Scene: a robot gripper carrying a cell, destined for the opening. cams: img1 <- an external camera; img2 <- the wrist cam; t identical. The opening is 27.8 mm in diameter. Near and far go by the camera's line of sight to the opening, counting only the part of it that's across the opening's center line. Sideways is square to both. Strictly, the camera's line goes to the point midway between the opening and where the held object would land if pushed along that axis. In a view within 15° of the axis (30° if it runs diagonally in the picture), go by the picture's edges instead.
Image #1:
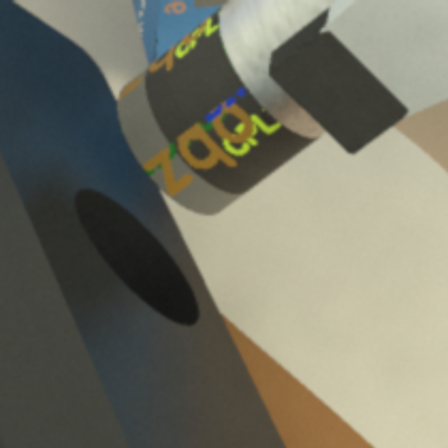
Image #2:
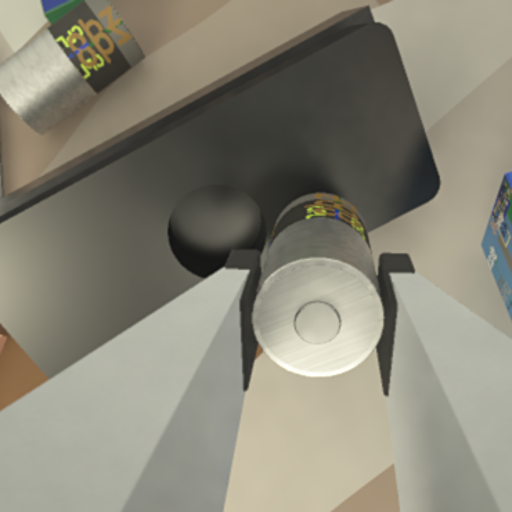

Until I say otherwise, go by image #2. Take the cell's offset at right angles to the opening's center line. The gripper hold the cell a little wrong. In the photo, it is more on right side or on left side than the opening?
Right side
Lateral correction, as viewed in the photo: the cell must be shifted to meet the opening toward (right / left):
Left
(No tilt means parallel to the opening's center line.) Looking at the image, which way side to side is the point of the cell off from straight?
Right
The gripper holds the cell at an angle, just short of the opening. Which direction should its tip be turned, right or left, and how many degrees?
Left, 11 degrees
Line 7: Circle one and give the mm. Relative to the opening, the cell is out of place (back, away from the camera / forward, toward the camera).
Back, away from the camera, 9.3 mm
